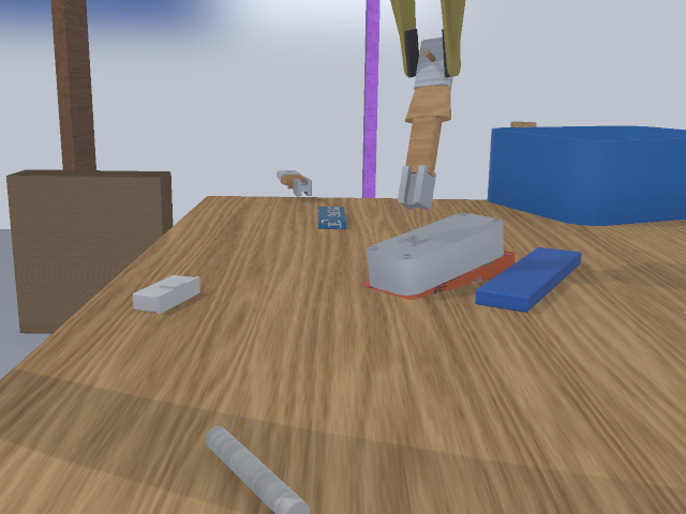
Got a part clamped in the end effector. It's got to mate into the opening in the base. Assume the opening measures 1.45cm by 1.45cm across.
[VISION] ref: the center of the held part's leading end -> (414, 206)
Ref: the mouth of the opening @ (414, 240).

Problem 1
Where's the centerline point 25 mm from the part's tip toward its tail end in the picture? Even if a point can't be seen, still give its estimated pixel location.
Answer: (420, 164)
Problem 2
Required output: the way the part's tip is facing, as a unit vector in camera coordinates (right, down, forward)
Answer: [-0.17, 0.97, -0.19]
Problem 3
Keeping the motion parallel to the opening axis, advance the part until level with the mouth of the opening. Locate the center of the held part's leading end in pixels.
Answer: (415, 238)
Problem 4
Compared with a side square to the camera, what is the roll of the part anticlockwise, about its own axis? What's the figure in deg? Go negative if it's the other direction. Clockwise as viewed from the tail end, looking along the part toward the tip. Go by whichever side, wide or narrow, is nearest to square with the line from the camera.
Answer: -30
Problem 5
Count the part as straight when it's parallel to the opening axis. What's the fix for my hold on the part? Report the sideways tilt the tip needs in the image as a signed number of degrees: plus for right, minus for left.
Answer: 12°
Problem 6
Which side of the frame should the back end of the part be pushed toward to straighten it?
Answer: Left
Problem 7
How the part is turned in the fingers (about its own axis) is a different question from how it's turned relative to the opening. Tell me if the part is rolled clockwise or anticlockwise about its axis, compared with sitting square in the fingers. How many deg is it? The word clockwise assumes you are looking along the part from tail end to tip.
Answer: 5° anticlockwise
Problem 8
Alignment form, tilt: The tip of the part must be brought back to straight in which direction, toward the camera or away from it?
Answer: The tip must be brought back 31° away from the camera.
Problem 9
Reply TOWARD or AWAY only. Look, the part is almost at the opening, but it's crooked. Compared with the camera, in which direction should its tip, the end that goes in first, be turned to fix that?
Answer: AWAY
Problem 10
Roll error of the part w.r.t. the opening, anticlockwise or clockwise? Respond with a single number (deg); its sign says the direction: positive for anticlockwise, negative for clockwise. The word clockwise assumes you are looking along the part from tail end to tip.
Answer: 13
